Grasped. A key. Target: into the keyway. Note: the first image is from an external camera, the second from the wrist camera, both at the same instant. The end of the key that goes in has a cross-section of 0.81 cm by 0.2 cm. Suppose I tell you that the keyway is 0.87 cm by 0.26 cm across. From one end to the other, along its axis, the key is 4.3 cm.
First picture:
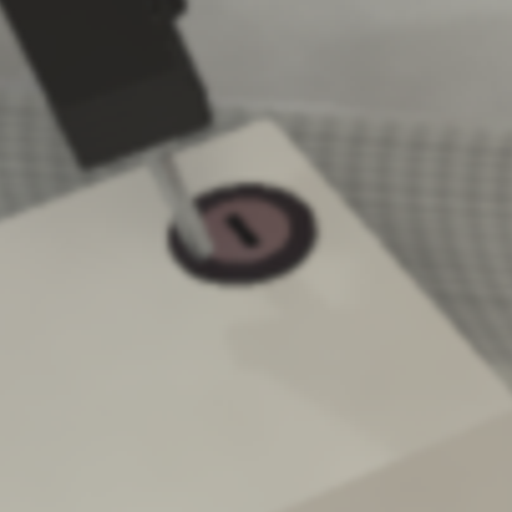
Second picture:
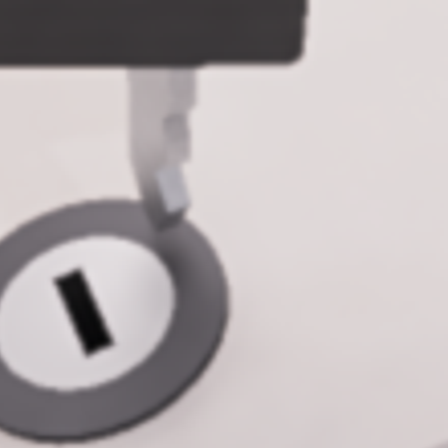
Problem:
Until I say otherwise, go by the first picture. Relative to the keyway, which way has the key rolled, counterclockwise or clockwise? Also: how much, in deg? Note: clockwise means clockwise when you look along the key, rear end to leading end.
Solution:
3° counterclockwise
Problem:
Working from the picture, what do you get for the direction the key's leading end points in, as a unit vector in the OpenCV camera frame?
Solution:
[0.22, 0.74, 0.64]
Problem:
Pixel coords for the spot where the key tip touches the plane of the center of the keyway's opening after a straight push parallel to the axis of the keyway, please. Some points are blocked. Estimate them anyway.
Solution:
(203, 264)
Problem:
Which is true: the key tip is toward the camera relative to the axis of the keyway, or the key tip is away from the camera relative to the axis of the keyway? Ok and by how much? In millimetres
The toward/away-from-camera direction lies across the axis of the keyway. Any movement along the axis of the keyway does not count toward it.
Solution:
6.6 mm toward
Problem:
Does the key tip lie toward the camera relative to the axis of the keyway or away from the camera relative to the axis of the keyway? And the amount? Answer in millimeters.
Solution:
6.6 mm toward
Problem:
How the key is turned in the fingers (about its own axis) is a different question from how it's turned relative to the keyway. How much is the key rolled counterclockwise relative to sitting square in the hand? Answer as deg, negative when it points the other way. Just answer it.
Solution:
22
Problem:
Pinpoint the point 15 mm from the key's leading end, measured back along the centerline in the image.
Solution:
(168, 181)
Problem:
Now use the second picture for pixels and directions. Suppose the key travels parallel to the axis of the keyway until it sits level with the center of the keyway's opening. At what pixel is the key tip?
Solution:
(168, 234)
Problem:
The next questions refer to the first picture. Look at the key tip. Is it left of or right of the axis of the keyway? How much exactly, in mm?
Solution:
6.3 mm left
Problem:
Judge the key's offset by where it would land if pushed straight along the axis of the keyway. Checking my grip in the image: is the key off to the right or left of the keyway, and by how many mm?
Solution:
Left, 6.3 mm
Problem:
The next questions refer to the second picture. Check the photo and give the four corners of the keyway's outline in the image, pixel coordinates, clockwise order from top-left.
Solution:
(51, 279), (81, 265), (116, 345), (85, 359)
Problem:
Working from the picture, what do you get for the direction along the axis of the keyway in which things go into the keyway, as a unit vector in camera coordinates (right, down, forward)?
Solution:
[0.26, 0.63, 0.73]
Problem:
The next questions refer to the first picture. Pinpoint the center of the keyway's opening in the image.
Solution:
(242, 231)
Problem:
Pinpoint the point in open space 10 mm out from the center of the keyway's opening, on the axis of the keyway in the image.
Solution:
(237, 180)
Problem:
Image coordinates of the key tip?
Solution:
(201, 254)
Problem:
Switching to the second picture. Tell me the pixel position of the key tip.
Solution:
(161, 218)
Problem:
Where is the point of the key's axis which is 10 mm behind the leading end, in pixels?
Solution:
(161, 131)
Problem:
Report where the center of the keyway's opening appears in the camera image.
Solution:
(83, 311)
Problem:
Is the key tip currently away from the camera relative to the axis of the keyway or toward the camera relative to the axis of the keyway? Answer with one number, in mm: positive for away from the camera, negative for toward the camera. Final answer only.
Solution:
3.8
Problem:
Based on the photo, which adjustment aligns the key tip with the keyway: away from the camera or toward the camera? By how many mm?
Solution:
3.8 mm toward
